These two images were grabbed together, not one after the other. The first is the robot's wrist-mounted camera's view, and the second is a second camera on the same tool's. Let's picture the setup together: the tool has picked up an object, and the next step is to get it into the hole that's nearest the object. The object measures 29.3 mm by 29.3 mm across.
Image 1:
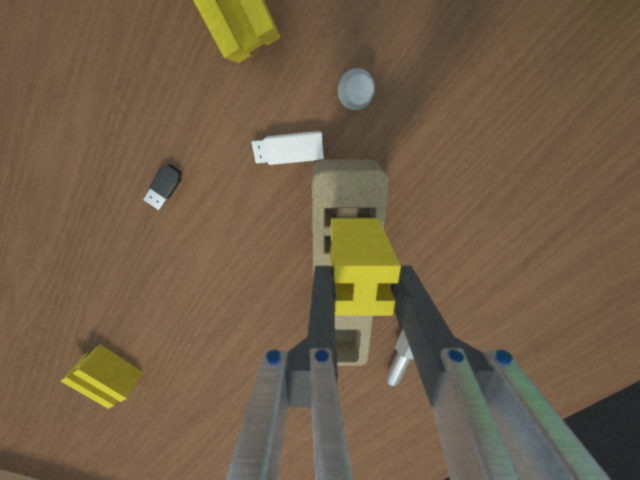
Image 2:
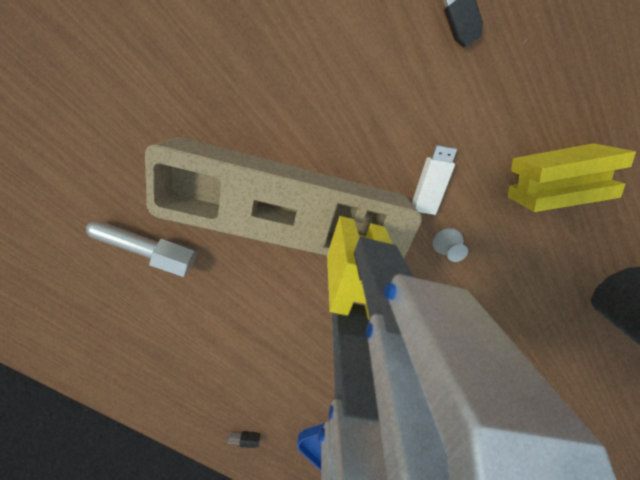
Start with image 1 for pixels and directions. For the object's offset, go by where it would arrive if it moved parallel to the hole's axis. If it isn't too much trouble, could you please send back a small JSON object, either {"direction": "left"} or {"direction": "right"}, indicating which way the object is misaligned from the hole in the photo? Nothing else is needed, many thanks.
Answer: {"direction": "right"}
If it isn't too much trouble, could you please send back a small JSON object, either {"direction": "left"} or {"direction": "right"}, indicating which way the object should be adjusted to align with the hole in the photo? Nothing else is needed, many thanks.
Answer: {"direction": "left"}
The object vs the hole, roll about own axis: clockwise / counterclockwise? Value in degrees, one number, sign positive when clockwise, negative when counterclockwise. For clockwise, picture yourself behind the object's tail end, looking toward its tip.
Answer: 0
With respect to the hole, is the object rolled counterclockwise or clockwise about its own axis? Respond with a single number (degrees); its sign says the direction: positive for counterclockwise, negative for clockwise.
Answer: 0
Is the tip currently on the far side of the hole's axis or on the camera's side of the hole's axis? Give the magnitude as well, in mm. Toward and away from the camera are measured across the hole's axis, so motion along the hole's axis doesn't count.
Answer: far side, 0.8 mm
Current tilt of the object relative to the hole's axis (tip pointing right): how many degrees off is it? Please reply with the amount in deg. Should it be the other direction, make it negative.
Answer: 0
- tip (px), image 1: (353, 239)
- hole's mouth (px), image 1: (349, 231)
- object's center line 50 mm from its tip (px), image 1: (364, 287)
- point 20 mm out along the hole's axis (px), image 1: (352, 246)
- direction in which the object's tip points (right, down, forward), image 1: [0.00, -0.47, 0.88]
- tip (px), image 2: (355, 241)
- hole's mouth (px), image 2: (354, 232)
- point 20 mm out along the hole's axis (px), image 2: (358, 247)
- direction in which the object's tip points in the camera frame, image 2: [0.00, -0.47, 0.88]
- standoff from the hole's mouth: 10.3 mm
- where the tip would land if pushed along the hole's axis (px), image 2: (353, 234)
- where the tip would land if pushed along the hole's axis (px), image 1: (351, 232)
